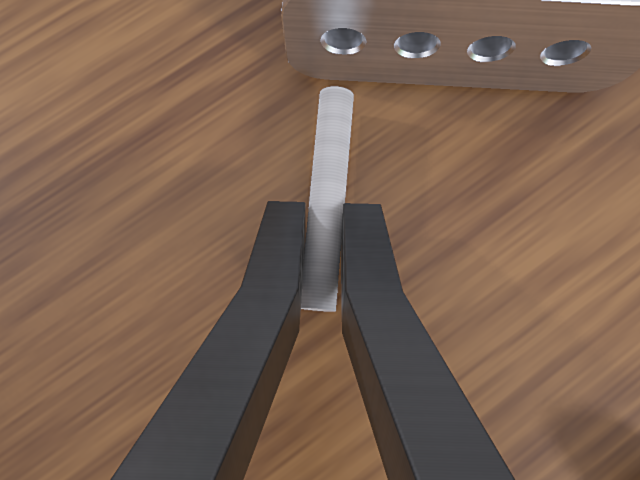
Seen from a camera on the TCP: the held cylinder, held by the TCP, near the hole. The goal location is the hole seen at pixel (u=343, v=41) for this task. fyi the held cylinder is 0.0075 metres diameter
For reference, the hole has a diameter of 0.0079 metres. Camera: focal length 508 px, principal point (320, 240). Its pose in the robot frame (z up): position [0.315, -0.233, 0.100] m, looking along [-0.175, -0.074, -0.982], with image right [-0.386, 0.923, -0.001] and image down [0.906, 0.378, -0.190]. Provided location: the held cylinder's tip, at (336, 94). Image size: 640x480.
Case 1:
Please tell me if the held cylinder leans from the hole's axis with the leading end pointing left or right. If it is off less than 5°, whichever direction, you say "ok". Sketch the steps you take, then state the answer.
Leading end at (336, 94)
30 mm back along its center line: (324, 228)
If it were straight, that would be at (329, 228)
The difference has a component of 4.7 px left
At about 4.81 px/mm, that's 4.7 / 4.81 = 1.0 mm
Its back end leans asin(1.0 / 30) = 2° that way, so its leading end points right
Answer: ok
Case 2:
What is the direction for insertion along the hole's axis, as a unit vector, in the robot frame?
[-0.94, -0.33, 0.00]
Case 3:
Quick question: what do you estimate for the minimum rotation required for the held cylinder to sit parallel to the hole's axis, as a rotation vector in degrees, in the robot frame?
[0, 0, 2]
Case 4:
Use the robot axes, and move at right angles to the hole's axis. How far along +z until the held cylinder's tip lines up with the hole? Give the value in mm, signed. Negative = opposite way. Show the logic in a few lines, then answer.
Move right ≈ 0.8 mm, along [-0.33, 0.94, 0.01]
Move to the far side ≈ -10.0 mm, along [0.00, 0.01, -1.00]
z: 0.8 × 0.01 + -10.0 × -1.0 = 10.0 mm
Answer: 10.0
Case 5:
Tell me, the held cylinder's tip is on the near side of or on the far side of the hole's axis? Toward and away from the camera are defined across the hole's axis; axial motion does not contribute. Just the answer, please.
far side
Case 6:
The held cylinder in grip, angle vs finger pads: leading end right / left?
right
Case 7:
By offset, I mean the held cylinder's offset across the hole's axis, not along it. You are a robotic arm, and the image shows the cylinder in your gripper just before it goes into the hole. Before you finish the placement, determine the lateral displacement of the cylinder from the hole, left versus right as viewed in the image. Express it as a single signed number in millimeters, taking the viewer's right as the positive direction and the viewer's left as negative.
-0.8 mm
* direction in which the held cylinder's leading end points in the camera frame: [0.09, -0.98, 0.19]
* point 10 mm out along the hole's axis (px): (340, 87)
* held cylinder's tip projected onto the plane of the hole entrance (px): (338, 67)
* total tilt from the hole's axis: 2°
